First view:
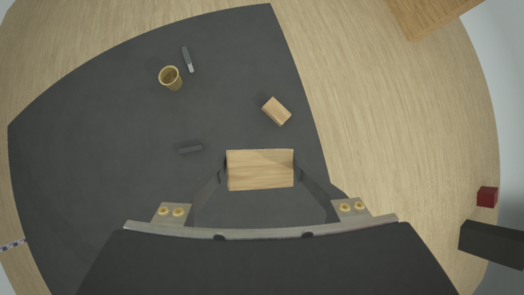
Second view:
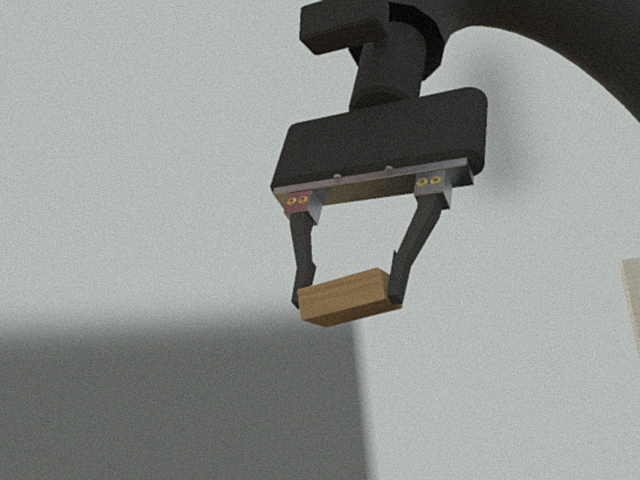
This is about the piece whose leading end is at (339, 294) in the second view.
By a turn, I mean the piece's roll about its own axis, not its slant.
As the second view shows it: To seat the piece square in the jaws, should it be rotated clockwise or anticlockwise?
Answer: Clockwise

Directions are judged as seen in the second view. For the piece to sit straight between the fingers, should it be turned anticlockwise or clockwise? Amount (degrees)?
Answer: Clockwise, 11 degrees

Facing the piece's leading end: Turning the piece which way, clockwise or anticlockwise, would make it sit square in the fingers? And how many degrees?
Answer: Clockwise, 11 degrees

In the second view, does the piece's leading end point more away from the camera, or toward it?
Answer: Toward

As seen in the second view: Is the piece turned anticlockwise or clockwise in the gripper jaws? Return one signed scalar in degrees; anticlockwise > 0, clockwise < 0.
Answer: 11
